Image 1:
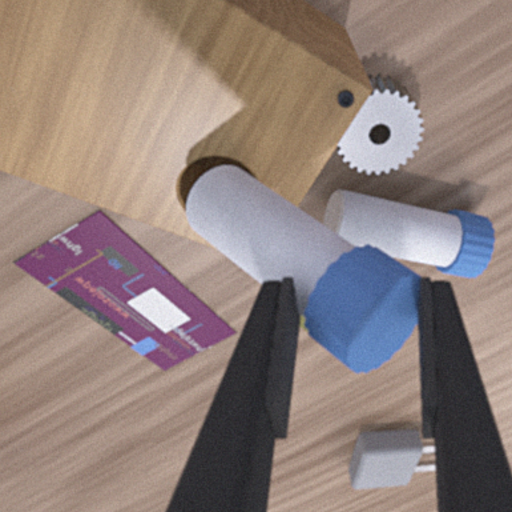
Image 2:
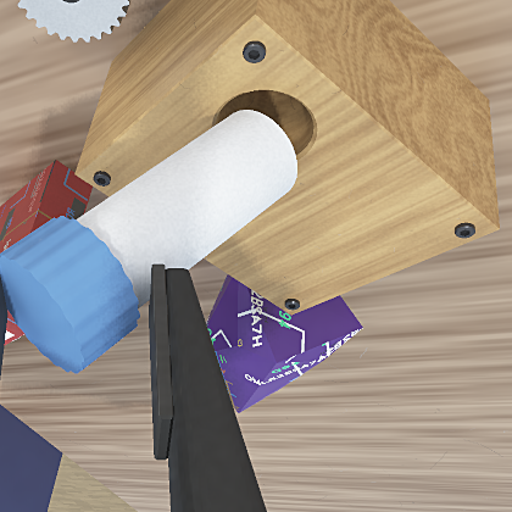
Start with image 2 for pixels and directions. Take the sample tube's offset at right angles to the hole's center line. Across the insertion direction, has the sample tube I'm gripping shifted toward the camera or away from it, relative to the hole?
It has shifted away from the camera.
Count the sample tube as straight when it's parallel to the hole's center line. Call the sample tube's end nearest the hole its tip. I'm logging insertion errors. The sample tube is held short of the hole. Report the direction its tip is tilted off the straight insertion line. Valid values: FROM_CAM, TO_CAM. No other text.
FROM_CAM
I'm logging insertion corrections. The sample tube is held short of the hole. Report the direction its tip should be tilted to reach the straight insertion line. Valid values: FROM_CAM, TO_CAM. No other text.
TO_CAM
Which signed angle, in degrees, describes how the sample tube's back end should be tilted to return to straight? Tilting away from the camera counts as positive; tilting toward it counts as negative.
+6°
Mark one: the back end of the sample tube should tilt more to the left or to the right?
right
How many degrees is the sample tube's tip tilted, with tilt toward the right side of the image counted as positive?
34°
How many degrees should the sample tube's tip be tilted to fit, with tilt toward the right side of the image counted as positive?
-34°
